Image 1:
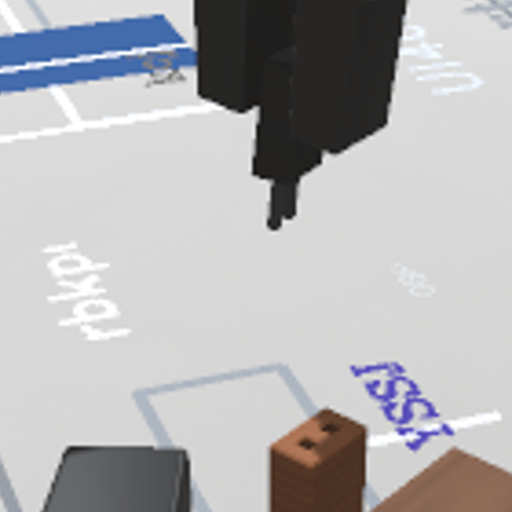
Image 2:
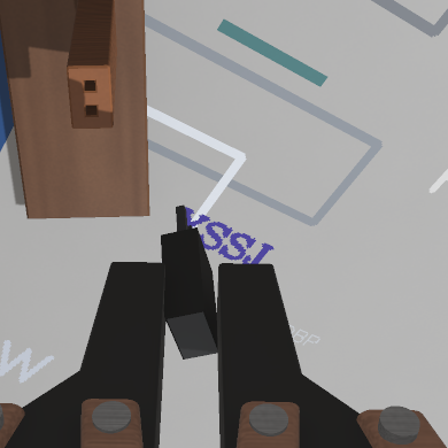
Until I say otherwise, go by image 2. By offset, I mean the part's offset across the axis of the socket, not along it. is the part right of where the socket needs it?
yes
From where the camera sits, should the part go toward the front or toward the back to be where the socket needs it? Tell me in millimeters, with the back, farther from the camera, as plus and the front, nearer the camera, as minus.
-11 mm
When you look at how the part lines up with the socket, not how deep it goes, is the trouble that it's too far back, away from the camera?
Yes
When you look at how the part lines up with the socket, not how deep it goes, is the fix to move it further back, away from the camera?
No
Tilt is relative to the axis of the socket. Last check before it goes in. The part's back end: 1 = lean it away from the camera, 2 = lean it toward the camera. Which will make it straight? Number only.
2
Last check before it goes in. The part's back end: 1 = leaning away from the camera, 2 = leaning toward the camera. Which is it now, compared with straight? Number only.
1
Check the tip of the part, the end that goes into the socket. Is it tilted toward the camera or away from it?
Toward the camera
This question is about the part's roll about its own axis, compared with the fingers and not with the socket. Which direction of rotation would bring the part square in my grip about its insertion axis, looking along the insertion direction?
Clockwise
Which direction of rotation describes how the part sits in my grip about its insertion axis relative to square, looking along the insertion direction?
Counterclockwise
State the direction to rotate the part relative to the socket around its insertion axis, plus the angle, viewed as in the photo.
clockwise, 14.9°
